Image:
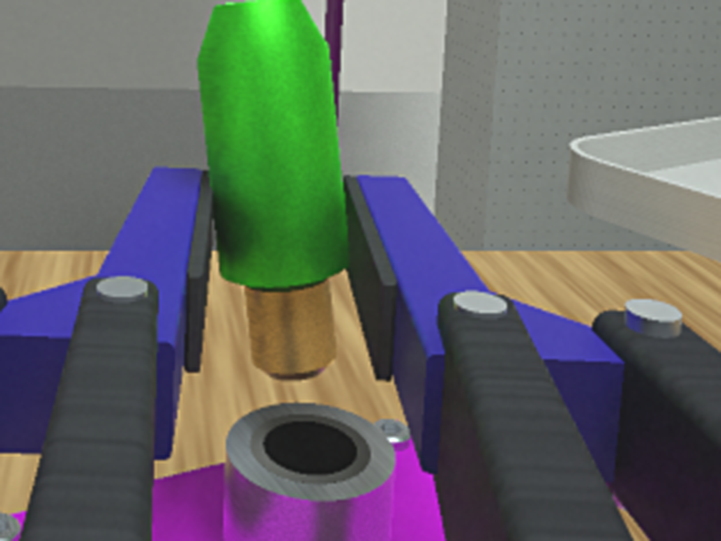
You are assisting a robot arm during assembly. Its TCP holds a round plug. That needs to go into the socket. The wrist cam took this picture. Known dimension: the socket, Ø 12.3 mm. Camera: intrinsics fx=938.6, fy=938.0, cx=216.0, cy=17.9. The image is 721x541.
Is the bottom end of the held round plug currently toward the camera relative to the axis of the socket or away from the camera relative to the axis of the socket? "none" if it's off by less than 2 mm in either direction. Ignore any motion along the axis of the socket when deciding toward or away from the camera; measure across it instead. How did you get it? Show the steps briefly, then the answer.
Lower end at [295, 368], socket at [309, 447]
Gap along the axis ≈ 8.5 mm
Pushed straight in, it lands at [292, 427]
Its miss has a component of 17.6 px away from the camera
Scale that way ≈ 4.24 px/mm
Offset = 17.6 / 4.24 = 4.2 mm
Final answer: Away
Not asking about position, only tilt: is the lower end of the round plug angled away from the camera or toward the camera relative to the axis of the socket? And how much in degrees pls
Toward, 5°
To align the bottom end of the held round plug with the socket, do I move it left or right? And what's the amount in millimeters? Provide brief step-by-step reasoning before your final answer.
Lower end at [295, 368], socket at [309, 447]
Gap along the axis ≈ 8.5 mm
Pushed straight in, it lands at [292, 427]
Its miss has a component of 17.9 px left
Scale that way ≈ 7.58 px/mm
Offset = 17.9 / 7.58 = 2.4 mm
Final answer: Right, 2.4 mm
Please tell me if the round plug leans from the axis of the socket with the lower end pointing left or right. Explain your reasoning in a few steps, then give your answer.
Lower end at [295, 368]
30 mm back along its center line: [272, 147]
If it were straight, that would be at [305, 150]
The difference has a component of 34.0 px left
At about 7.62 px/mm, that's 34.0 / 7.62 = 4.5 mm
Its top leans asin(4.5 / 30) = 9° that way, so its lower end points right
Final answer: Right
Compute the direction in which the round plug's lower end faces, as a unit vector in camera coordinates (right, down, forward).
[0.11, 0.99, 0.03]
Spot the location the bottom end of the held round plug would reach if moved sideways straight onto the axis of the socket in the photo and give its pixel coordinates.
[312, 385]
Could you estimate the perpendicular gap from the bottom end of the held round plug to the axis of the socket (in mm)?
4.8 mm
